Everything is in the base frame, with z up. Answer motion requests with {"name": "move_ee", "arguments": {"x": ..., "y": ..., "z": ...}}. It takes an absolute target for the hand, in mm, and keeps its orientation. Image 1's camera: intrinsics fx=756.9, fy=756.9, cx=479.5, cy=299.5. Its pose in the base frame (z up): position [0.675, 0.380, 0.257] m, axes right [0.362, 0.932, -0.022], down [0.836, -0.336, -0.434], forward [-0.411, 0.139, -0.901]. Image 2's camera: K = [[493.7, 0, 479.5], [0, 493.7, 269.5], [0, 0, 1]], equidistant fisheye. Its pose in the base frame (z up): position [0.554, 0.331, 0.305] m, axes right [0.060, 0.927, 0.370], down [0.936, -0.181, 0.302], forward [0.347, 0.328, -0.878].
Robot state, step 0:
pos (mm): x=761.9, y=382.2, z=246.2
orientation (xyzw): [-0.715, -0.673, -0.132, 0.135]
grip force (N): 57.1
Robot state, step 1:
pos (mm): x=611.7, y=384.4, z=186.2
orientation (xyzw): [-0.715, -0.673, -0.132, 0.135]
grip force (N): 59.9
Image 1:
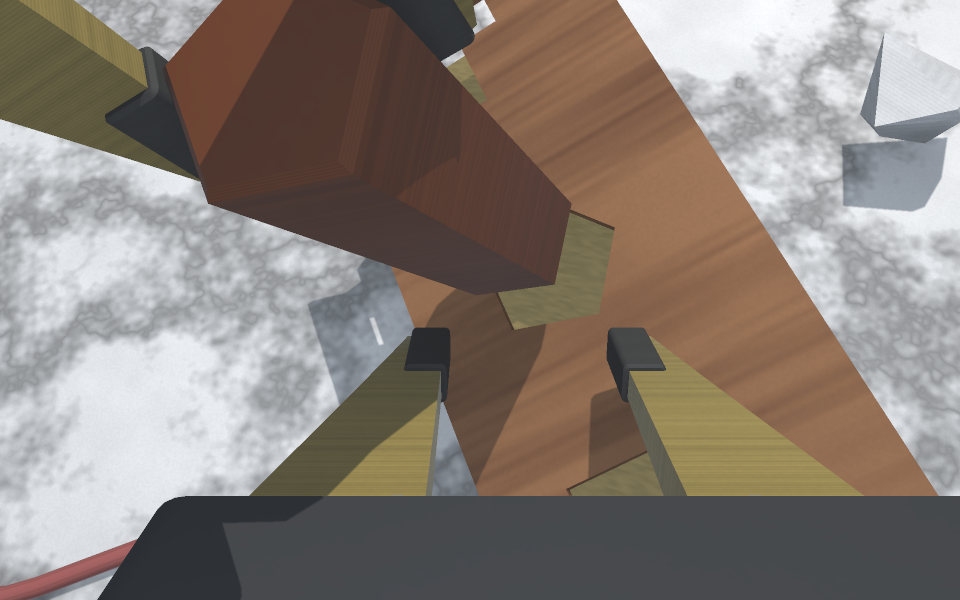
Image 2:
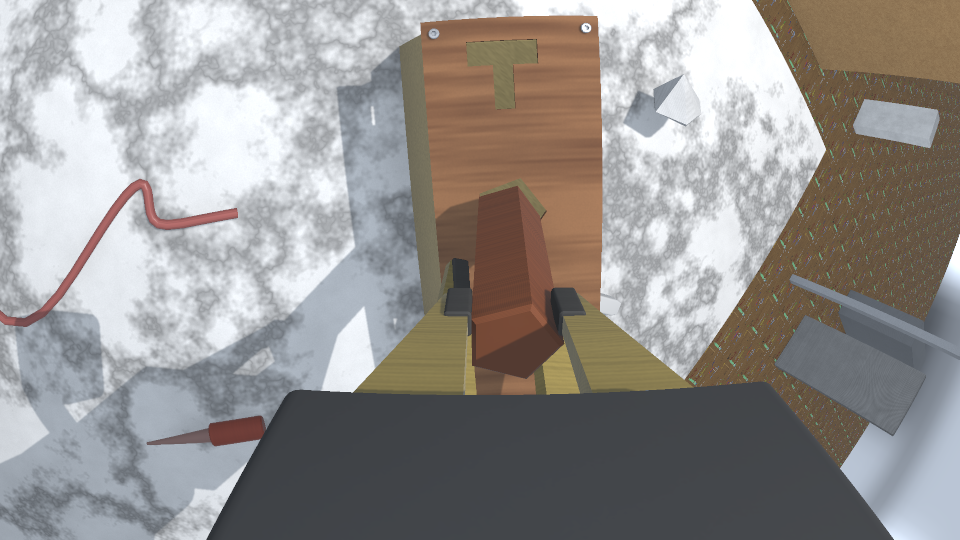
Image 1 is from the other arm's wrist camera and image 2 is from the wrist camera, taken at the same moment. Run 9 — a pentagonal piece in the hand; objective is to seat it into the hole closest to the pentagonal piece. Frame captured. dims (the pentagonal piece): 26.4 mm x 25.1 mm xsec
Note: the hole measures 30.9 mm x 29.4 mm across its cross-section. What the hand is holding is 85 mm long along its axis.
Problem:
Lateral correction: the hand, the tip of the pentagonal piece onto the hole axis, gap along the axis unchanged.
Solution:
{"name": "move_ee", "arguments": {"x": 614.8, "y": 386.8, "z": 187.1}}
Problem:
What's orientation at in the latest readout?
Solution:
[-0.715, -0.673, -0.132, 0.135]
